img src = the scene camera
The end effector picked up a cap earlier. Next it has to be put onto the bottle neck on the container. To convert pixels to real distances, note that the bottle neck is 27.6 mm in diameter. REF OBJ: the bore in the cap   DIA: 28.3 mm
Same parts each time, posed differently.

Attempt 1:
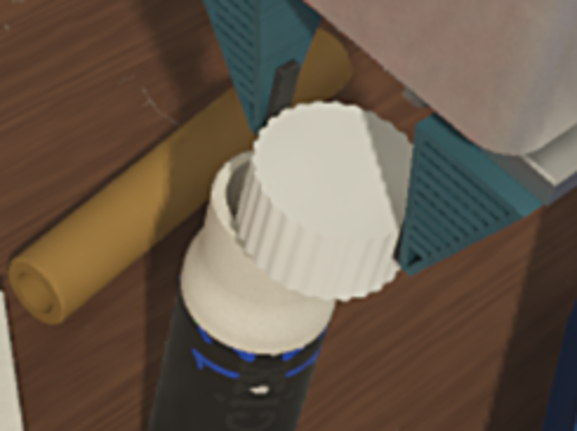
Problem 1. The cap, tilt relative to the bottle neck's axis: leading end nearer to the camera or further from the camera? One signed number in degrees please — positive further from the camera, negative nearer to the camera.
-0.6

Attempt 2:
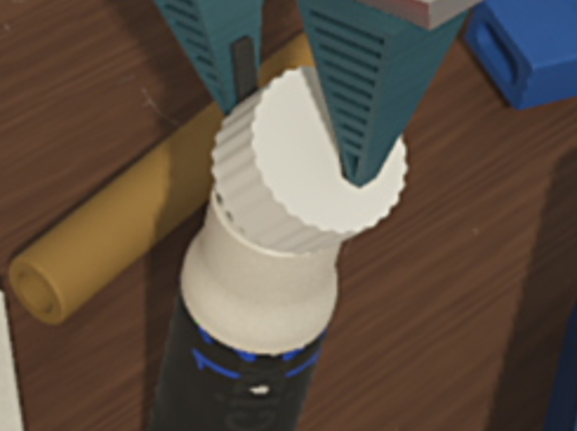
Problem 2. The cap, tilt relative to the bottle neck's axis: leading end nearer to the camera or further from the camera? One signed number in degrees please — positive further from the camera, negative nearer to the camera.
17.1
